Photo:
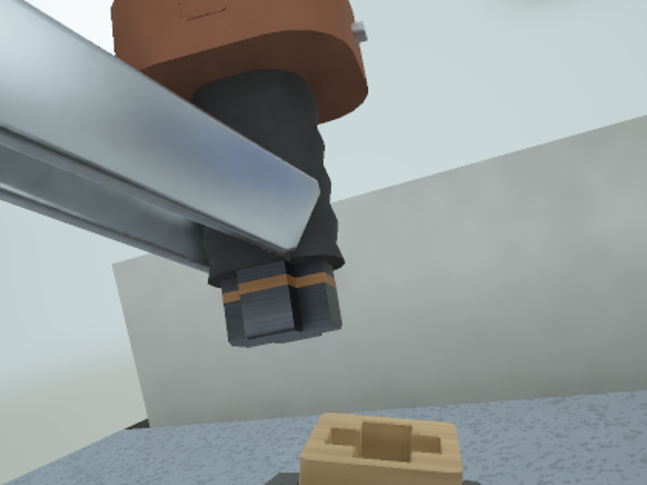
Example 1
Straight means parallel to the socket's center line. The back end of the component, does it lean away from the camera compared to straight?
Yes

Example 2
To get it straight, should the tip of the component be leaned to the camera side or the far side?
Lean it 15° to the far side.

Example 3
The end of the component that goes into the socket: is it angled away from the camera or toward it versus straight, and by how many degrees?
Toward the camera, 15°

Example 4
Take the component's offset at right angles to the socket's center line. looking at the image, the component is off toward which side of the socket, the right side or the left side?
the left side

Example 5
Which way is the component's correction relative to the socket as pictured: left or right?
Right

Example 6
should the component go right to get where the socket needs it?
yes

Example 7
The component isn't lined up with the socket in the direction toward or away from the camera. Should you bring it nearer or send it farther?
Nearer

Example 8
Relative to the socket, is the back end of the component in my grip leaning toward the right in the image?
No

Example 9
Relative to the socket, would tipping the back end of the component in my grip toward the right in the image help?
Yes

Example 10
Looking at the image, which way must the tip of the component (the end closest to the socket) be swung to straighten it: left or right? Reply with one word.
left
